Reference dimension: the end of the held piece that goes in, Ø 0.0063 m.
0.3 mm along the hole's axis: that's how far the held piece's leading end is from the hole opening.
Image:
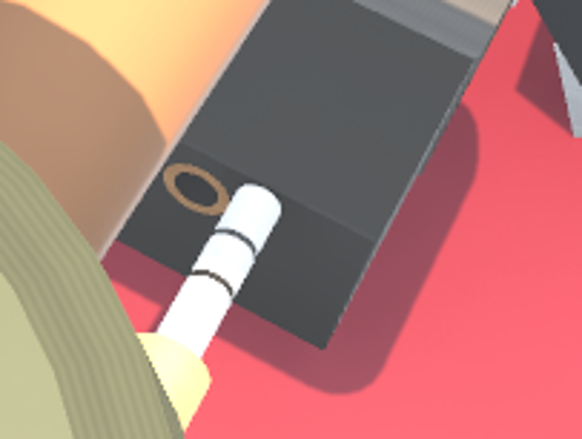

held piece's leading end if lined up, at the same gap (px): (195, 190)
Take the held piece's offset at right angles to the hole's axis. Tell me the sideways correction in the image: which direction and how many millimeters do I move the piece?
Left, 7.9 mm
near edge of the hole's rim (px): (202, 177)
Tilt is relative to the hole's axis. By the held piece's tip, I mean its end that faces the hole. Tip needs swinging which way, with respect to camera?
Toward the camera.
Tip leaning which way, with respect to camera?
Away from the camera.
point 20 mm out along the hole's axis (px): (131, 297)
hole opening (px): (196, 189)
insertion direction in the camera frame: [0.53, -0.66, 0.54]
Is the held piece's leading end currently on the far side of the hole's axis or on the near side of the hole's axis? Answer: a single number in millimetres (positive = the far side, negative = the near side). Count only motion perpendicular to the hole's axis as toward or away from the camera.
-6.6
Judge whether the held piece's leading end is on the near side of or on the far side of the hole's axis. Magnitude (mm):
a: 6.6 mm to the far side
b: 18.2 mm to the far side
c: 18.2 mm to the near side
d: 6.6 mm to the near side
d
